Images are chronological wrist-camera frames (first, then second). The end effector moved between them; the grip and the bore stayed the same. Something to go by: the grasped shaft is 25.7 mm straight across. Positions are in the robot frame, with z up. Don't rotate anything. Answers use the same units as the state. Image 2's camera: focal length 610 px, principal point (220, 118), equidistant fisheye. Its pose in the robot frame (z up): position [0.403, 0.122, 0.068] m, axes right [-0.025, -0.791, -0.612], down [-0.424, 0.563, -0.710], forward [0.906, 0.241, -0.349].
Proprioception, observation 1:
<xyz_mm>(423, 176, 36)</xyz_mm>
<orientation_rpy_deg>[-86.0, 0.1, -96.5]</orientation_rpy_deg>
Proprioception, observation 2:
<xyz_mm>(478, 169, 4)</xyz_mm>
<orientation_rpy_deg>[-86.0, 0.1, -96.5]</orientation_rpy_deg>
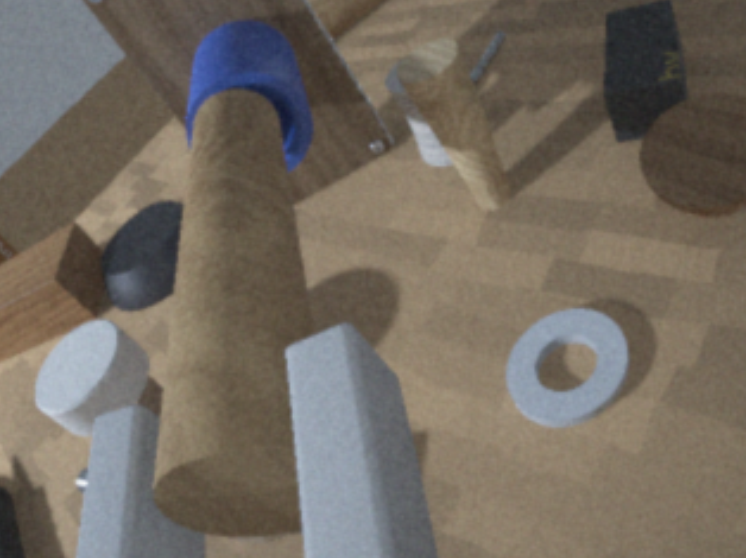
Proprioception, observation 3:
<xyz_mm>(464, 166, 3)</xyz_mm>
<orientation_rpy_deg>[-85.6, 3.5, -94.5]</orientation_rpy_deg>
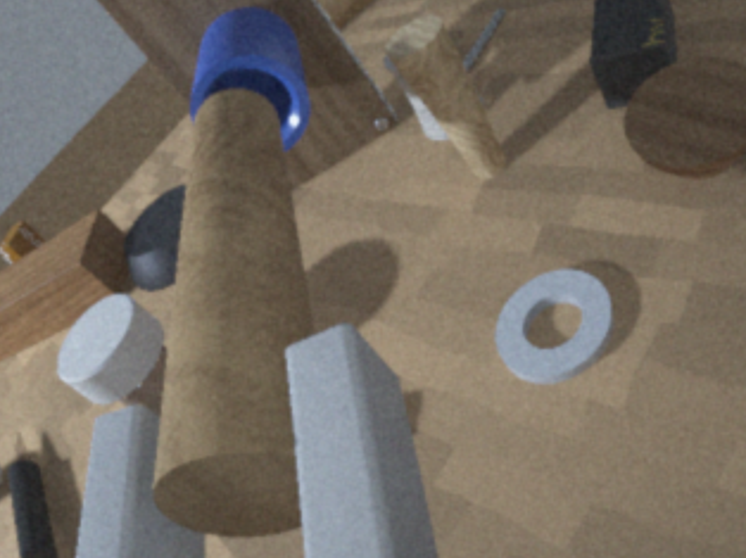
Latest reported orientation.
[-85.6, 3.5, -94.5]
